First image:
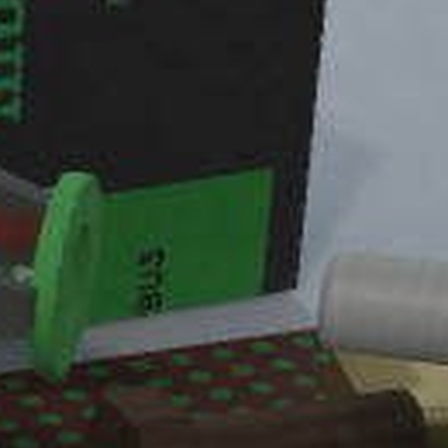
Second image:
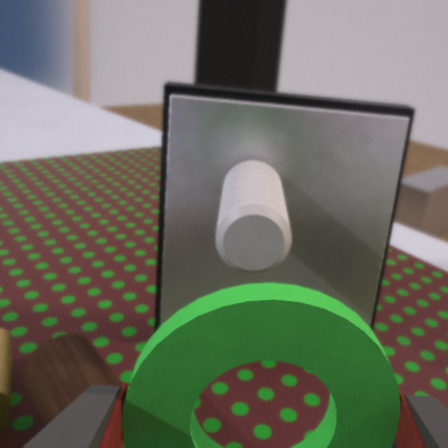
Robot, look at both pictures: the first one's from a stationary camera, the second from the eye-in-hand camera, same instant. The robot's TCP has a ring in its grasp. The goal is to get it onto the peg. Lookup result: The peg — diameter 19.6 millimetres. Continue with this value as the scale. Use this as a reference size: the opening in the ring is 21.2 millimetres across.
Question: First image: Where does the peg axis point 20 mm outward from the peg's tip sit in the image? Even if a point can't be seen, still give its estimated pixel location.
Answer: (225, 285)

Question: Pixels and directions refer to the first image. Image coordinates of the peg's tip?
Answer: (325, 298)

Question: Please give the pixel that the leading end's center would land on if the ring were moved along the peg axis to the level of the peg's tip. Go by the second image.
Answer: (256, 250)

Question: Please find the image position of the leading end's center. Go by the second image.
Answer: (262, 399)

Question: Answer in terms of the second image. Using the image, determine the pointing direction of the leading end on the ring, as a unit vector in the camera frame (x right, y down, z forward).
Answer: [-0.08, -0.27, 0.96]

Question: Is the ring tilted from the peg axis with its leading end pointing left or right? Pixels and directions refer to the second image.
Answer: left

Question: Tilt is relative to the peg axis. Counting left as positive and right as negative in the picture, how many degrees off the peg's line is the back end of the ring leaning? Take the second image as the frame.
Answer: -2.1°

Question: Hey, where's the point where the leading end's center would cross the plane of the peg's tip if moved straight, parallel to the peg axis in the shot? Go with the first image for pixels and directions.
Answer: (323, 309)

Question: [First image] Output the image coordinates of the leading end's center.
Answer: (76, 277)

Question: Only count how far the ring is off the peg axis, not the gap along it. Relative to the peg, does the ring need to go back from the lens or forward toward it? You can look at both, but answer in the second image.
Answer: Forward toward the lens, 2.0 mm.

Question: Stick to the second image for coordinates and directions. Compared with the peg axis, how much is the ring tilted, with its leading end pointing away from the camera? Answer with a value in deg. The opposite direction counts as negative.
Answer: 1.6

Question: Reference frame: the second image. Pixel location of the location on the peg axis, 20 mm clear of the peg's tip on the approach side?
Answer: (254, 285)

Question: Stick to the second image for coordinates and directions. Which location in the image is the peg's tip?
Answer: (253, 243)

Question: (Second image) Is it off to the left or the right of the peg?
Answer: right

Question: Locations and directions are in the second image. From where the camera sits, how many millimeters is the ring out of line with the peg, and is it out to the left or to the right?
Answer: 0.7 mm, to the right

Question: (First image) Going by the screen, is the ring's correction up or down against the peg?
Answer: The correction is up on the screen.

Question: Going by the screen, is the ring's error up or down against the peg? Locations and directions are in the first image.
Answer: The error is down on the screen.

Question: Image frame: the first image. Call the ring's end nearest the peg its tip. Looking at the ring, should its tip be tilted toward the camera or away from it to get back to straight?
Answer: toward
